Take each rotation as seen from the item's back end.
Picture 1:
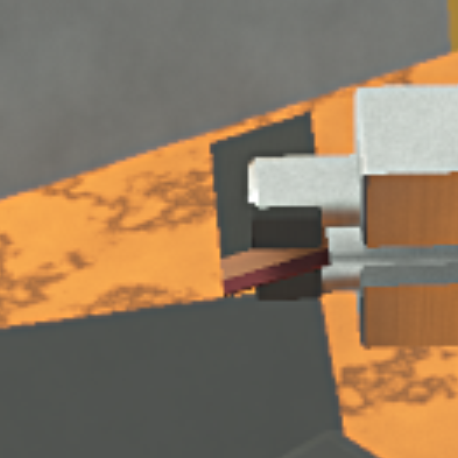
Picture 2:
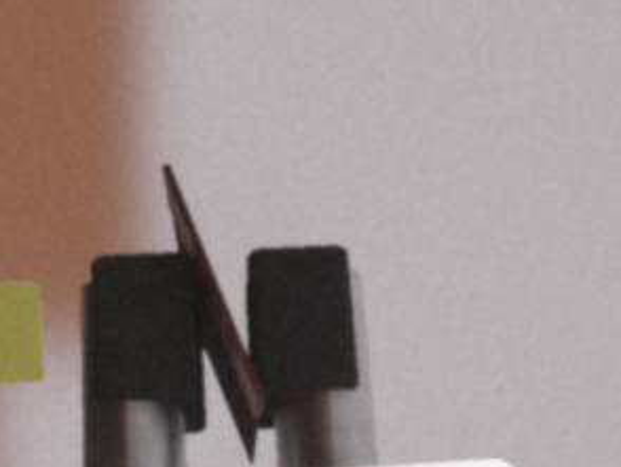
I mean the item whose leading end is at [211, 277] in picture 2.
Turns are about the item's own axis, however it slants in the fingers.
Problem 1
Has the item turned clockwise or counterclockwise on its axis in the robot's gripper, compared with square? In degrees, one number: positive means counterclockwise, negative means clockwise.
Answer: -18
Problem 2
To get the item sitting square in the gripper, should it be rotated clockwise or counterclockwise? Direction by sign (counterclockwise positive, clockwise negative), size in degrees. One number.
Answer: 18
